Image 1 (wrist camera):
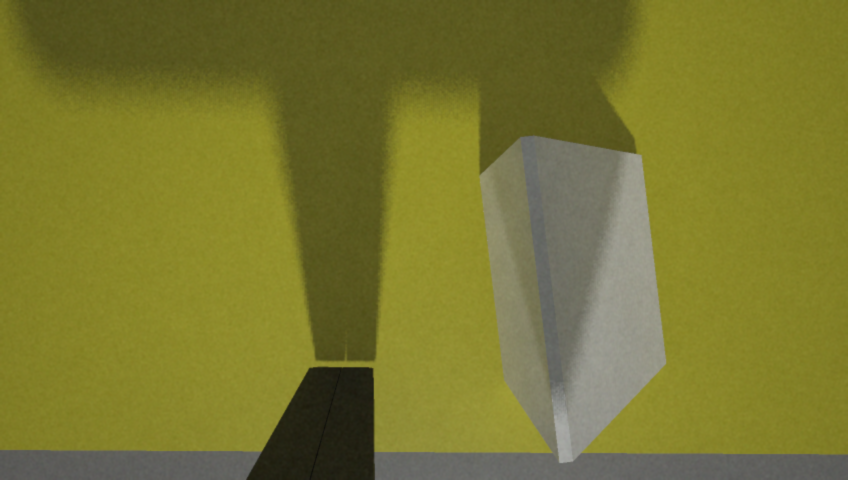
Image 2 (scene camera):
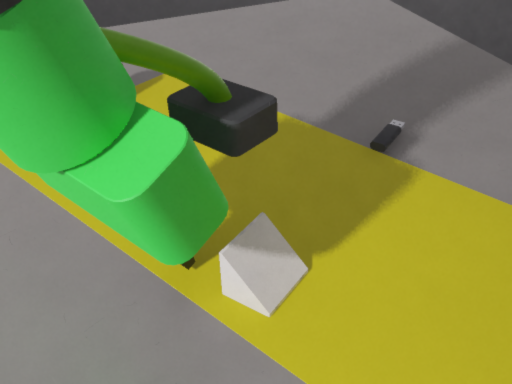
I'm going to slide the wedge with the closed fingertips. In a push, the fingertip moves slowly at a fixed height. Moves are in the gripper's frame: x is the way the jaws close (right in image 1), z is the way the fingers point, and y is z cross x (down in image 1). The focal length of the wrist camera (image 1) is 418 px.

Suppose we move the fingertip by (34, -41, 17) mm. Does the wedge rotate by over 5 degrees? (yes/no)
yes
